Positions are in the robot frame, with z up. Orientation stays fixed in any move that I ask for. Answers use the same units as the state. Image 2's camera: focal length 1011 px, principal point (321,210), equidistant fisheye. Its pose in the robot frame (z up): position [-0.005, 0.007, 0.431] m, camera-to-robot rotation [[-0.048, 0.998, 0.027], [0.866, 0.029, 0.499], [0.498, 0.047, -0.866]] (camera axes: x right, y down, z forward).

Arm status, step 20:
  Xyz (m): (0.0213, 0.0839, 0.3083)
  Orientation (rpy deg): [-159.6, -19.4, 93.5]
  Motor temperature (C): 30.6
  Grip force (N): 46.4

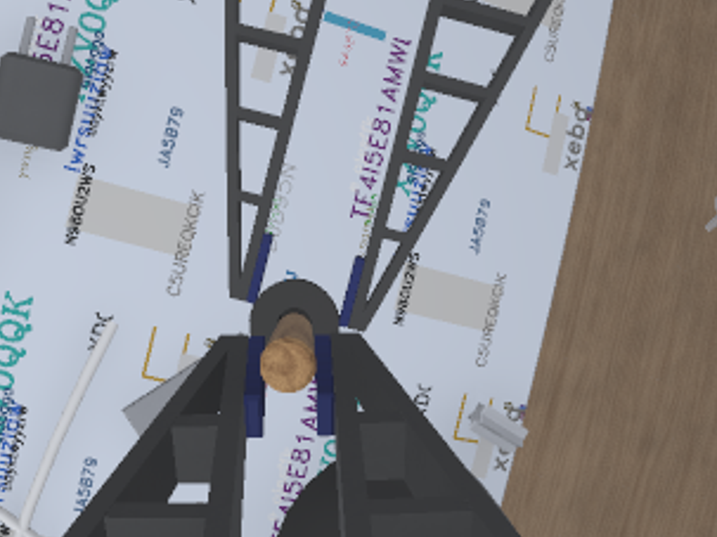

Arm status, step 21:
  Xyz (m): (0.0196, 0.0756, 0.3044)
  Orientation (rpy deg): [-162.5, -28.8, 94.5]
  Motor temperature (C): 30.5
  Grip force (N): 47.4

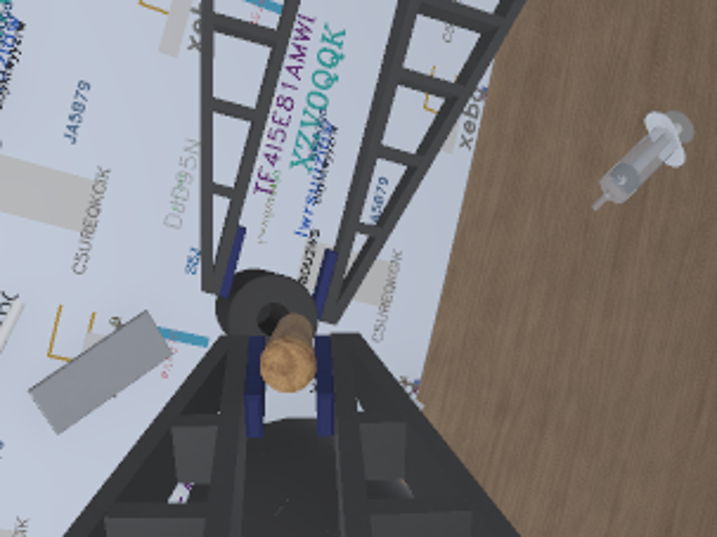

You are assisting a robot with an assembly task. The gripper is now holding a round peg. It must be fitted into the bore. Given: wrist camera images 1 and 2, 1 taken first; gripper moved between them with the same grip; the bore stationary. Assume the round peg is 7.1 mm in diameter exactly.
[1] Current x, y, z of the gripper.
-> (0.0196, 0.0756, 0.3044)
